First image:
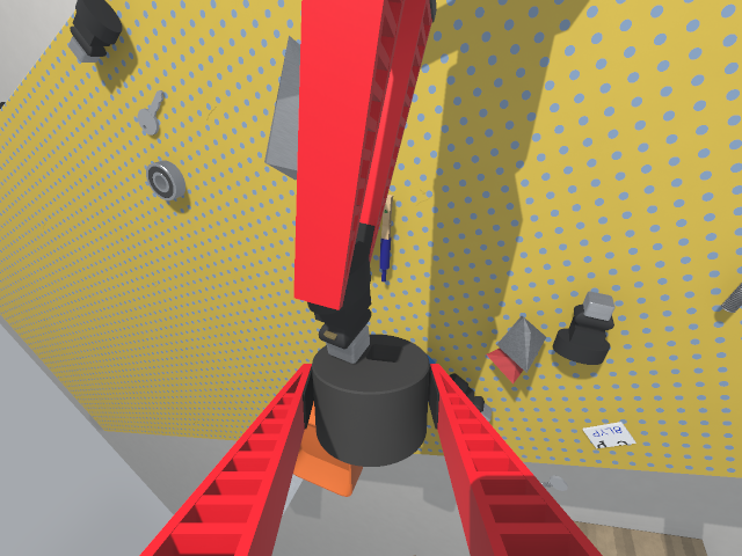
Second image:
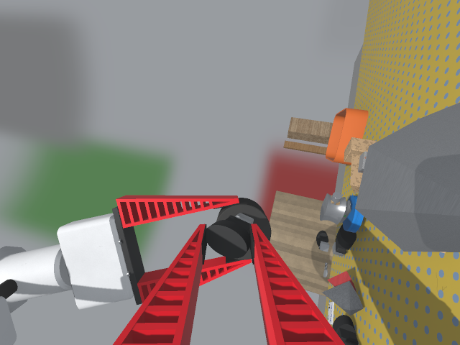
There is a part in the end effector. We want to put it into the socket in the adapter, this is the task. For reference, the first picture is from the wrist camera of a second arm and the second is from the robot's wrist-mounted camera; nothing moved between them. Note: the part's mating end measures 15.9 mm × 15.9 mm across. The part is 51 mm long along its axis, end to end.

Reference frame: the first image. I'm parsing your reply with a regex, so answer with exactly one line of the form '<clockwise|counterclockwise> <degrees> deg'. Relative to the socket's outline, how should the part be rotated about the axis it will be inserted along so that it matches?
counterclockwise 17 deg
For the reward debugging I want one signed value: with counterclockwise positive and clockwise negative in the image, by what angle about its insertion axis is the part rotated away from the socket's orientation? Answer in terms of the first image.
-17°
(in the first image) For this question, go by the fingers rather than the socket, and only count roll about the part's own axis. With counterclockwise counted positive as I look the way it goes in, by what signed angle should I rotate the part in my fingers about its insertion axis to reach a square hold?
19°
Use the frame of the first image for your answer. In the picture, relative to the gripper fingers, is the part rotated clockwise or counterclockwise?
It's rotated clockwise.
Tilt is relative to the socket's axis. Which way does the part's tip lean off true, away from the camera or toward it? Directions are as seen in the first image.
Away
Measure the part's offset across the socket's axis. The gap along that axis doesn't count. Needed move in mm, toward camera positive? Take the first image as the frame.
-1.6 mm
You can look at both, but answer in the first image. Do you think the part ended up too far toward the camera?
Yes
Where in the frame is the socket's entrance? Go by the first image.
(385, 352)
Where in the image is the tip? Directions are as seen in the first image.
(349, 348)
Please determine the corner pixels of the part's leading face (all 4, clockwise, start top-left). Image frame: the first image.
(345, 333), (370, 343), (354, 364), (328, 353)
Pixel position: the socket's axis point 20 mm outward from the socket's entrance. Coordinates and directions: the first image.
(385, 315)
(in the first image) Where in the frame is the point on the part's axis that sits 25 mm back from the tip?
(343, 309)
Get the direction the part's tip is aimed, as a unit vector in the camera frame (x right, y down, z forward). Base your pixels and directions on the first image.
[0.07, 0.81, 0.58]
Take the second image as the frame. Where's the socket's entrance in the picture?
(249, 238)
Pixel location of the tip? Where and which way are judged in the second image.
(244, 222)
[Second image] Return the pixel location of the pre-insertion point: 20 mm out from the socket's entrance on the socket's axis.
(251, 246)
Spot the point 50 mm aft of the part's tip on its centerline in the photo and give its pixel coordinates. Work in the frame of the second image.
(225, 241)
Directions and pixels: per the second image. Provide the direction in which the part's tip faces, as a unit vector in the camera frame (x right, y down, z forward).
[0.35, -0.07, 0.94]
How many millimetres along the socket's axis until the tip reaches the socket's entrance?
3.6 mm
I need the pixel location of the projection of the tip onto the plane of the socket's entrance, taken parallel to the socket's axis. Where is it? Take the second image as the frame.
(244, 221)
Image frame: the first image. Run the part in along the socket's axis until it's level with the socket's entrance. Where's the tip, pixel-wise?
(349, 355)
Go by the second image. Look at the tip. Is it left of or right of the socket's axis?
Left
